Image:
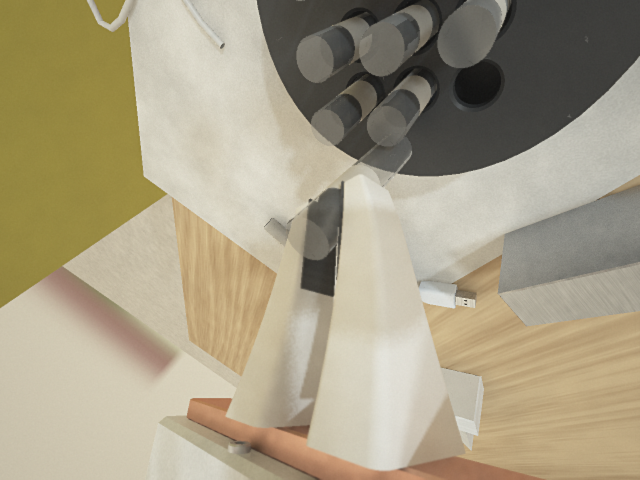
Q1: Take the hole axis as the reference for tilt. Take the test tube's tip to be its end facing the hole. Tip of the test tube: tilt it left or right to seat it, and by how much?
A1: Left by 4.7°
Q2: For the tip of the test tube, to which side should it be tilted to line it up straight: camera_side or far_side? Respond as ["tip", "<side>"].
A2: ["tip", "camera_side"]
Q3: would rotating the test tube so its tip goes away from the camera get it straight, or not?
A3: no
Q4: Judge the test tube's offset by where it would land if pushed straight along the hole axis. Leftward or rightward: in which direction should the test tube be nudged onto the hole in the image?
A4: Rightward
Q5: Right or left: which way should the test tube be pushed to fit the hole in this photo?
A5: It should be pushed to the right.
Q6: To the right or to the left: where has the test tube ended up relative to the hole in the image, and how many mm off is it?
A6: To the left, 13 mm
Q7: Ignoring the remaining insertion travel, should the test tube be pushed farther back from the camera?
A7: No.
